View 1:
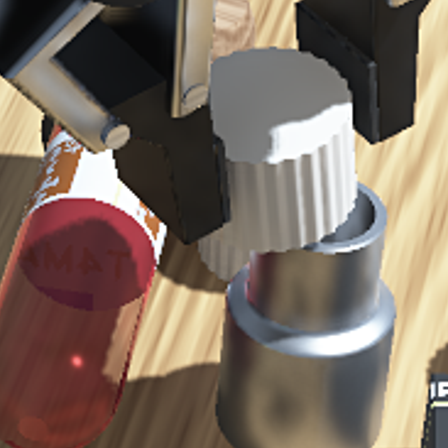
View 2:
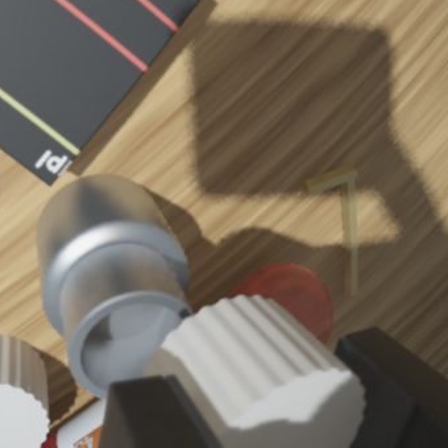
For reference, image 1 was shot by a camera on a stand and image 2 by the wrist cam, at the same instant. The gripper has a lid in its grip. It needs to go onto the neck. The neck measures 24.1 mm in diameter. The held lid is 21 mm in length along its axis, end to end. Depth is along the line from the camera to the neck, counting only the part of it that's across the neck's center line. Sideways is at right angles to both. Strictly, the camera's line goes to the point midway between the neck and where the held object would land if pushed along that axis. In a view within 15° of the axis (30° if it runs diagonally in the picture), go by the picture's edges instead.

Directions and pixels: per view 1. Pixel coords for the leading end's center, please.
(271, 192)
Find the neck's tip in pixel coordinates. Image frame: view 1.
(321, 209)
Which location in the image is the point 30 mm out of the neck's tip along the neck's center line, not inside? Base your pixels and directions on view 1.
(336, 72)
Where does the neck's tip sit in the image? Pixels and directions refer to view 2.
(135, 351)
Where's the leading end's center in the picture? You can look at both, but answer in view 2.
(218, 374)
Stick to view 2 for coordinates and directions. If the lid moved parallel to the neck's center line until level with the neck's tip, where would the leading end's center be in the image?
(204, 343)
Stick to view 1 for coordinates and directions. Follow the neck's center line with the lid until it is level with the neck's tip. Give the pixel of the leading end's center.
(267, 233)
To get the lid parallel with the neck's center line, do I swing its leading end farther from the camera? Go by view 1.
no
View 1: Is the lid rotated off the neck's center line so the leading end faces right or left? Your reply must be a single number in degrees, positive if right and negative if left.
7
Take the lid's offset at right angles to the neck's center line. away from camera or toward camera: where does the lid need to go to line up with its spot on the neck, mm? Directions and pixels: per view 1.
away from camera, 8.9 mm
